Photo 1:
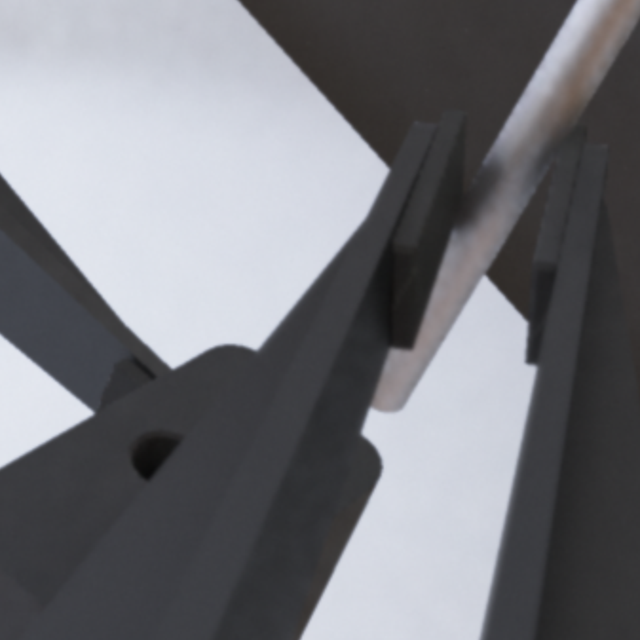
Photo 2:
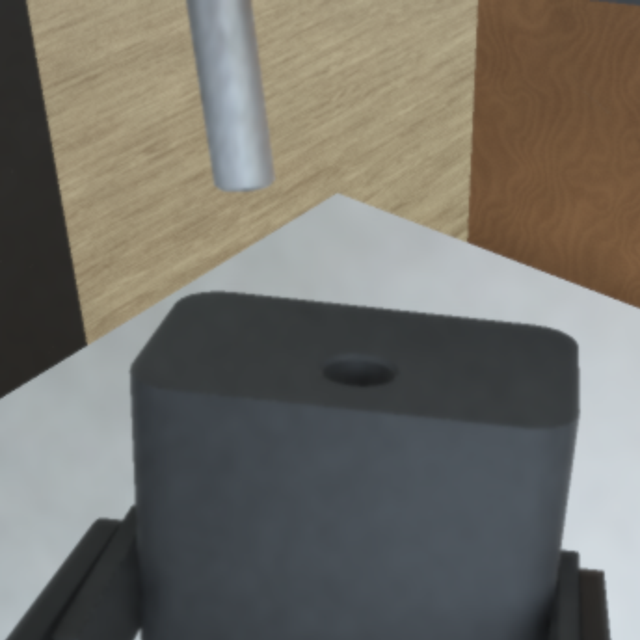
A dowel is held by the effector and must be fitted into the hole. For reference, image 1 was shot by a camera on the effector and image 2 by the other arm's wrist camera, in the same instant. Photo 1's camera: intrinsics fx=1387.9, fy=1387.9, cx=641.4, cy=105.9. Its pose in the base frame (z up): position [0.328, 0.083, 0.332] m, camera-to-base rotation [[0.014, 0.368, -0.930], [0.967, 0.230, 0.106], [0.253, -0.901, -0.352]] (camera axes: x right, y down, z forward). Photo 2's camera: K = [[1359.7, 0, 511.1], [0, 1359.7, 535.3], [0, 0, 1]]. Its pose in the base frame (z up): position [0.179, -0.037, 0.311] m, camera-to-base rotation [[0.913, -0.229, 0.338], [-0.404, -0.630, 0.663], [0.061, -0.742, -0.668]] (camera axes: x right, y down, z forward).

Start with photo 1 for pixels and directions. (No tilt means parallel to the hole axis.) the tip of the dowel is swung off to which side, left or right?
left
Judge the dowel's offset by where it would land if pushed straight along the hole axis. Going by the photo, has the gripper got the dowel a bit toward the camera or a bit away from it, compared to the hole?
A bit away from the camera, 6.2 mm.
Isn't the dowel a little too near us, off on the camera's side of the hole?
No
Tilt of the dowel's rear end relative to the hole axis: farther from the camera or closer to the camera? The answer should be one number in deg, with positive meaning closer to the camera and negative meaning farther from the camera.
-7
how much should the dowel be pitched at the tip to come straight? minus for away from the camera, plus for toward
-7°
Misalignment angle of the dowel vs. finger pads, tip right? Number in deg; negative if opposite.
-24
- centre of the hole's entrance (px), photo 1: (165, 458)
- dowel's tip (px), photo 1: (378, 396)
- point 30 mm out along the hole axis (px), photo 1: (253, 232)
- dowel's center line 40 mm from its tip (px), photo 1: (567, 78)
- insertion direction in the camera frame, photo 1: [-0.42, 0.80, 0.44]
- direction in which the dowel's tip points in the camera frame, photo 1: [-0.50, 0.81, 0.31]
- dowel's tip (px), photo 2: (245, 185)
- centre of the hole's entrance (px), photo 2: (358, 369)
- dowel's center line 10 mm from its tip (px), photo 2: (229, 75)
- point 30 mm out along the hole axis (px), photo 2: (375, 22)
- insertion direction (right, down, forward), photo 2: [-0.10, 0.86, 0.50]
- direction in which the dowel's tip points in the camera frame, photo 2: [0.05, 0.88, 0.47]
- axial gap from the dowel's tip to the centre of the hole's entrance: 11.9 mm
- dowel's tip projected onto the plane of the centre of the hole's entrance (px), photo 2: (244, 305)
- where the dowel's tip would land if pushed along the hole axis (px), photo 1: (341, 475)
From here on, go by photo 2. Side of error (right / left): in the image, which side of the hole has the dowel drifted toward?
Left
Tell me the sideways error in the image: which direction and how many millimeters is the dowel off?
Left, 10.8 mm
